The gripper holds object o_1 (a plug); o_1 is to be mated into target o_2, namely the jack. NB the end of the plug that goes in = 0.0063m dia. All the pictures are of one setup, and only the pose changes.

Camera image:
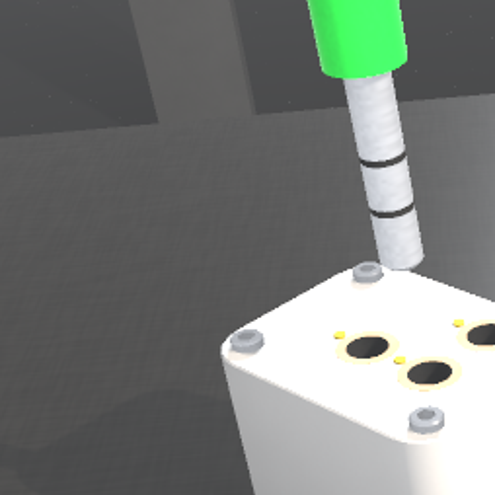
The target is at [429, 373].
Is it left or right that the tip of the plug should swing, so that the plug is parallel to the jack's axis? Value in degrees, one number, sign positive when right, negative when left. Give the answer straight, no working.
-2

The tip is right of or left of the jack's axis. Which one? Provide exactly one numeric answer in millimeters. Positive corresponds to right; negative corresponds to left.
-2

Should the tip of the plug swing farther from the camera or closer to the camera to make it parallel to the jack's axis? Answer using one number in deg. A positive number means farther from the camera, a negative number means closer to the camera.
-1
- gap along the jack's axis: 19 mm

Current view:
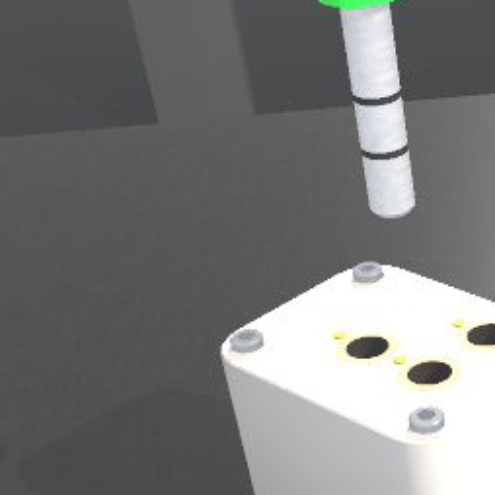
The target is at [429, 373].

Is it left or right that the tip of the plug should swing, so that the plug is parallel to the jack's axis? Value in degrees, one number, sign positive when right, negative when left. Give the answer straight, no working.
0

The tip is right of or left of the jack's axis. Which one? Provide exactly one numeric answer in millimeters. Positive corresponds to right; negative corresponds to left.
-2

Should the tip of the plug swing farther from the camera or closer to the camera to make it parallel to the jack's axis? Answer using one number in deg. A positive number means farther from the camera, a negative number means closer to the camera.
0
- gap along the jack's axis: 28 mm

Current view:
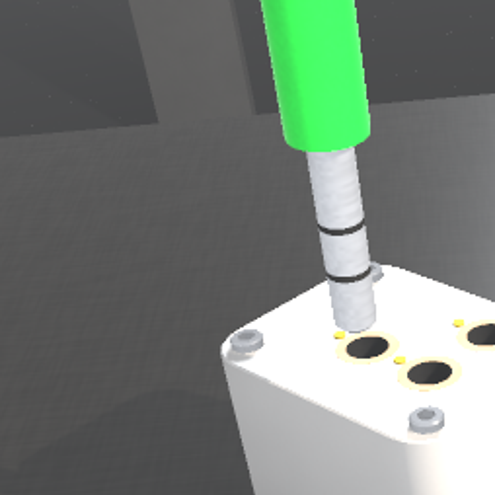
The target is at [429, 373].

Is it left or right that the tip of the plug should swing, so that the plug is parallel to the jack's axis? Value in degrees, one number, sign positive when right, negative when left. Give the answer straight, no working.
+1

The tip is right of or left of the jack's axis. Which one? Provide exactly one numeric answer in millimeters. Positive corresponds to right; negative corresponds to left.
-10

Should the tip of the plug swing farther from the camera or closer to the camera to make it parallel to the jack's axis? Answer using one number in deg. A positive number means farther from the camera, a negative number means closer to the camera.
-3
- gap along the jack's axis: 12 mm

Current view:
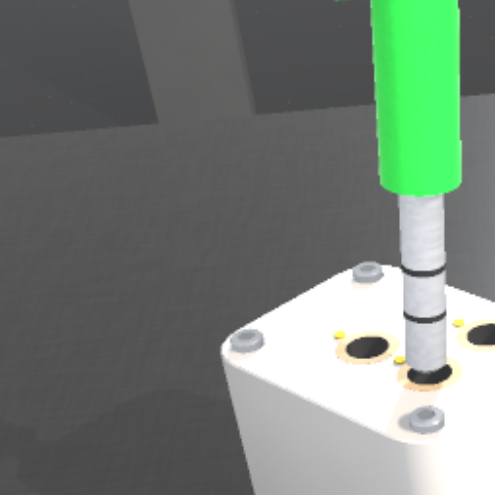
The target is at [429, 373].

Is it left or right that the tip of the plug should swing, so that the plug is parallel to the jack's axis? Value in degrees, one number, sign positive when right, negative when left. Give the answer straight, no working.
+5

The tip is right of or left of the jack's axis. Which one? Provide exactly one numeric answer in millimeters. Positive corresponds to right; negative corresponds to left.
0

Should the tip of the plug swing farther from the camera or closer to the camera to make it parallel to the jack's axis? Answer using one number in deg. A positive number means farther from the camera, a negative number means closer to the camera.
+1
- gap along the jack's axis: 1 mm

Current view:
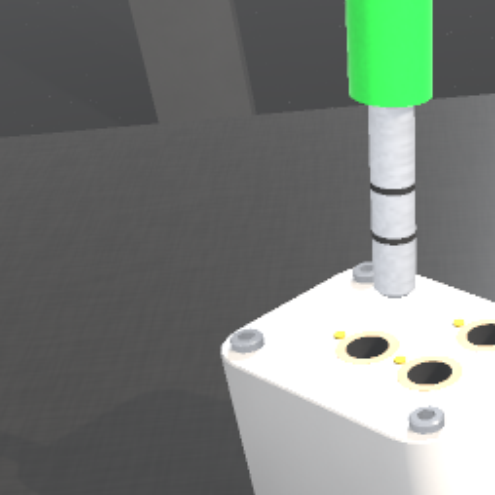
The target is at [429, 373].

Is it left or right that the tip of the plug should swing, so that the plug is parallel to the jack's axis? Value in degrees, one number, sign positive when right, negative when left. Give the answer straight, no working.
+6

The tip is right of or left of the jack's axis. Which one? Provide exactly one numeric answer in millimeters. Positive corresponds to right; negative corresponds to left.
-4

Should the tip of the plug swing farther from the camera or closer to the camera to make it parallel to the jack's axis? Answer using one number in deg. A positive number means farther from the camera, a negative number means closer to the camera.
+1
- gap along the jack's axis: 14 mm

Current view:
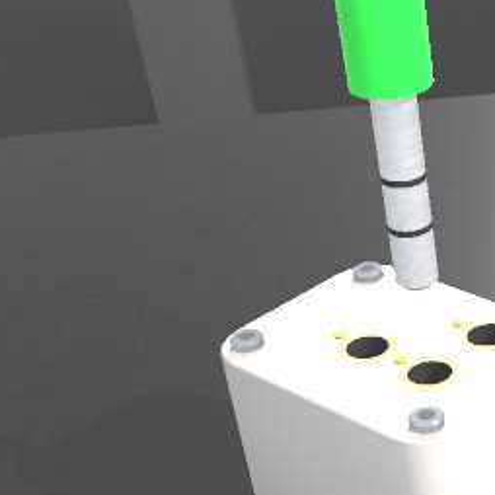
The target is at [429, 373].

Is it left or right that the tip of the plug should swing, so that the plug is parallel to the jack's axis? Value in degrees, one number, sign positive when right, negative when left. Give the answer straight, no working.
0

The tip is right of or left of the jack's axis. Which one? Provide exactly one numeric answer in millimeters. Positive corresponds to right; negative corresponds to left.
0

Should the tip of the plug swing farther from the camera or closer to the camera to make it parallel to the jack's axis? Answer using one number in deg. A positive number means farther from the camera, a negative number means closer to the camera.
0
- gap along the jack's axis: 16 mm

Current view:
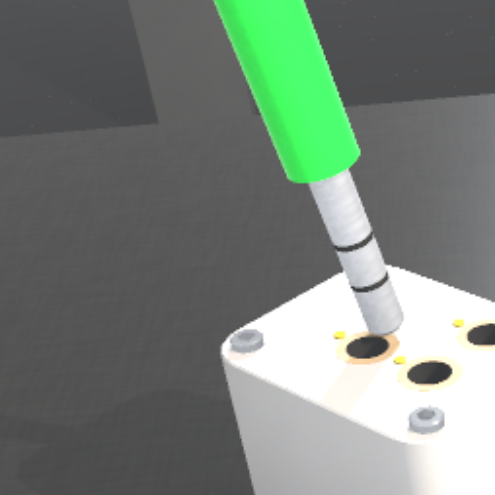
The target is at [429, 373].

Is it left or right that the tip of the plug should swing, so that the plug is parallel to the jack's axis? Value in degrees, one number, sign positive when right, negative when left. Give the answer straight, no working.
-11

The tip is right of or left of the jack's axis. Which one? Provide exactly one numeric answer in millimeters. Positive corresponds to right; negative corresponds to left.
-5

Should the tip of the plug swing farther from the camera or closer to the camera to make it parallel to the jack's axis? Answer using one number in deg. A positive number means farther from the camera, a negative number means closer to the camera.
-2
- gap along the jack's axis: 1 mm

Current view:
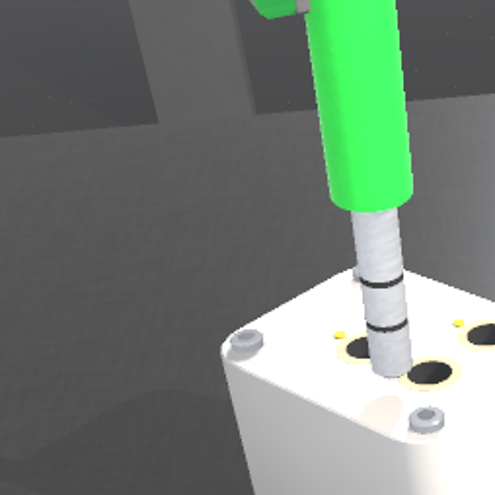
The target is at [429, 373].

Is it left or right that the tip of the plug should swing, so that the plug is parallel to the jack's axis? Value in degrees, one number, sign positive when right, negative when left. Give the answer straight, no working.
+2

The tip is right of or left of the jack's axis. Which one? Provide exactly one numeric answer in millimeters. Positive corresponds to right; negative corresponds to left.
-6

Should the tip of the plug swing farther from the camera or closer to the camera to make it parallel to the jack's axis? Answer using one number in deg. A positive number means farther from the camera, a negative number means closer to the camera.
-4
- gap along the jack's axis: 2 mm
